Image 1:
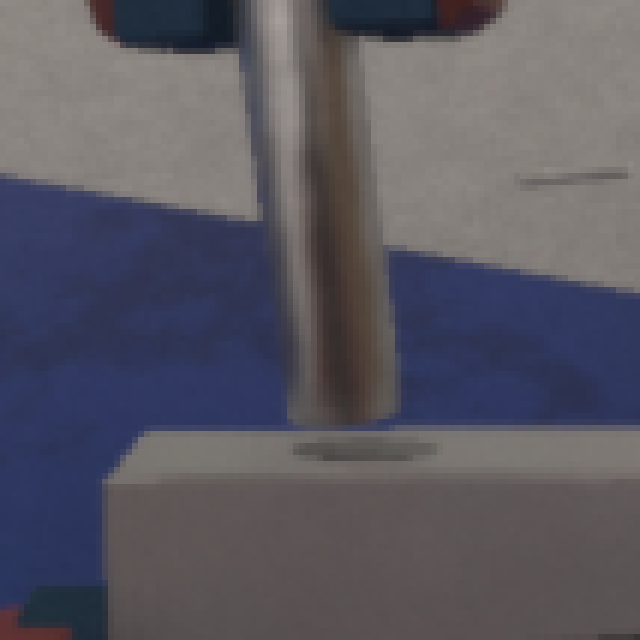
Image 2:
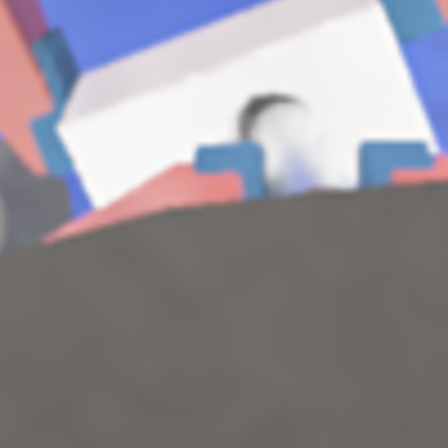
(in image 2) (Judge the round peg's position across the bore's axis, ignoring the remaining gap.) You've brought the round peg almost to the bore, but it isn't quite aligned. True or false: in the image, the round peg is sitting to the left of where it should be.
False

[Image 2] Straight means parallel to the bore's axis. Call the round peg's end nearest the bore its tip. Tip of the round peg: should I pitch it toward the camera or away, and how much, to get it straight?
Toward, 9.9°

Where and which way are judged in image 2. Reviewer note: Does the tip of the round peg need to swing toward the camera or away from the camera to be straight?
The tip needs to swing 9.9° toward the camera.

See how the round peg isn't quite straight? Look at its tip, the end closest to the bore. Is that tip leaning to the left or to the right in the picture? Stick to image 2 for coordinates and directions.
Left

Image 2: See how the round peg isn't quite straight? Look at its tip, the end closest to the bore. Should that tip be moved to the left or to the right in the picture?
Right

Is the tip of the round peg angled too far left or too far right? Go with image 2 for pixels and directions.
Too far left
